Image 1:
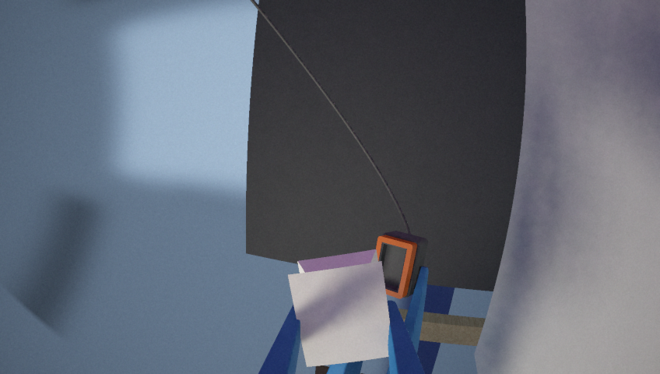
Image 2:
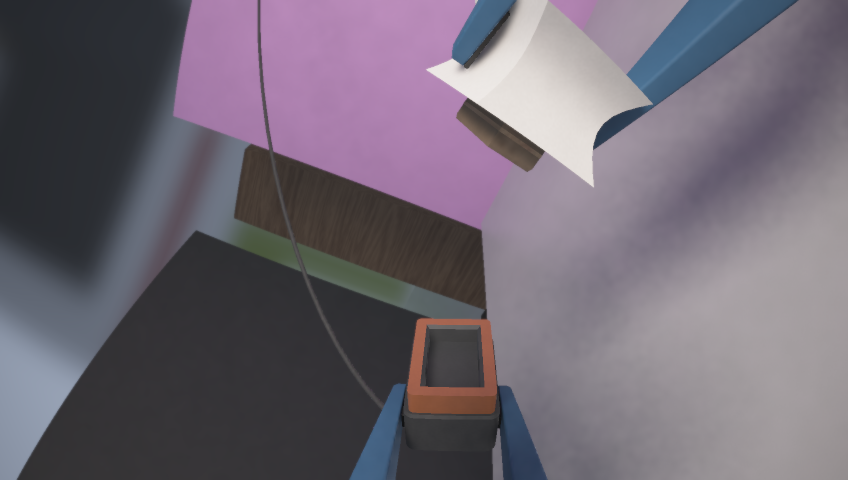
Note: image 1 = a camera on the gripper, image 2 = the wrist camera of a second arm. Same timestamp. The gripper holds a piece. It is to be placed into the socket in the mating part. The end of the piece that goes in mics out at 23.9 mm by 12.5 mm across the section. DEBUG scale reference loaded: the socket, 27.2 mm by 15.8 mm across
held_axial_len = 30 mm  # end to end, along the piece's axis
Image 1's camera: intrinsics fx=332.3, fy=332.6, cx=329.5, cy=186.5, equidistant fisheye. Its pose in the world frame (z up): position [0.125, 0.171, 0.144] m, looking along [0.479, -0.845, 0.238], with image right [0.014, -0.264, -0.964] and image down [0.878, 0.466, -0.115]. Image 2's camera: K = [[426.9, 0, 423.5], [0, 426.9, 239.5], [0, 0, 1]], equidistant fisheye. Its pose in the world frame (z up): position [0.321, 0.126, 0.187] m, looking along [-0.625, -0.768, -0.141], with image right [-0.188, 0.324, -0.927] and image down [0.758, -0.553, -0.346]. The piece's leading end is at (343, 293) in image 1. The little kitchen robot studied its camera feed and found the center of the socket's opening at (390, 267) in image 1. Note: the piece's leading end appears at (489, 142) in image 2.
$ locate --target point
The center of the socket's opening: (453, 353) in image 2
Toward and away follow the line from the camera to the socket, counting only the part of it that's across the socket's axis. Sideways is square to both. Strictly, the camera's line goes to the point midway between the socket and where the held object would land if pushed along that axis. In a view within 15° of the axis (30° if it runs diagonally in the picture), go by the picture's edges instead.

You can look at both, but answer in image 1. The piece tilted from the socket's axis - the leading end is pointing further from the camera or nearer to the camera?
Further
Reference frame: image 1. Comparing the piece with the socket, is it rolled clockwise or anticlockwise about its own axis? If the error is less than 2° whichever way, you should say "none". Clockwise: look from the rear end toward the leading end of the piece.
Anticlockwise
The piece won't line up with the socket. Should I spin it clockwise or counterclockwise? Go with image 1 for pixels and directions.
Spin it 19° clockwise.
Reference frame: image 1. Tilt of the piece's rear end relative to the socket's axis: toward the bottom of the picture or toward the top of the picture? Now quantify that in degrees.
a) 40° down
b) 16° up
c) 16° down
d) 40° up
c
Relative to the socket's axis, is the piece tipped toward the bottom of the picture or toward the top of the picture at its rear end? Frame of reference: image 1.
Down
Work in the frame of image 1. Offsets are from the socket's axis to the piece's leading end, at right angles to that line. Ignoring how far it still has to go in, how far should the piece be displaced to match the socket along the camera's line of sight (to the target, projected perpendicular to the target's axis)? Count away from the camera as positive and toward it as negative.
+7.3 mm
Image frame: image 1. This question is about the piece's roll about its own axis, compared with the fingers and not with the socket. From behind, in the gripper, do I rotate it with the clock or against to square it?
with
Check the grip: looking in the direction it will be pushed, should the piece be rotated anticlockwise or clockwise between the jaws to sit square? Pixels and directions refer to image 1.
It should be rotated clockwise between the jaws.
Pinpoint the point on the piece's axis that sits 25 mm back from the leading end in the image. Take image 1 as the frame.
(342, 313)
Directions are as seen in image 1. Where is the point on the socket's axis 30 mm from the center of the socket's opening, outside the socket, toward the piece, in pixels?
(365, 276)
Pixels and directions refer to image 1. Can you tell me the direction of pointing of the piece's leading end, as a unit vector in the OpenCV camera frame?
[0.06, 0.00, 1.00]
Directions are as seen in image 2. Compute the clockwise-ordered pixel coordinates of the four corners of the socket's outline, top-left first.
(429, 326), (477, 327), (480, 385), (423, 384)
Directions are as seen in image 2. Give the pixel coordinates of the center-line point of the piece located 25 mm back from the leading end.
(548, 58)
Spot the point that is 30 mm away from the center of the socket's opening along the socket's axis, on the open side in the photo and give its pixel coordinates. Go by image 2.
(454, 266)
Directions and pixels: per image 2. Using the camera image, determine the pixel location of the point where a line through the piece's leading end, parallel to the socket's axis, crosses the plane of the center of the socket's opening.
(480, 351)
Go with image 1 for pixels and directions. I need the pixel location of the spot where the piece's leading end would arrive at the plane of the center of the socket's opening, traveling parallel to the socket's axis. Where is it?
(401, 269)
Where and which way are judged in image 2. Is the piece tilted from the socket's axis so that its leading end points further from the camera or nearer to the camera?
Nearer
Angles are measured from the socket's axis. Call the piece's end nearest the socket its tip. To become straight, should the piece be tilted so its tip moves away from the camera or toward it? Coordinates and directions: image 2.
It should be tilted so its tip moves away from the camera.
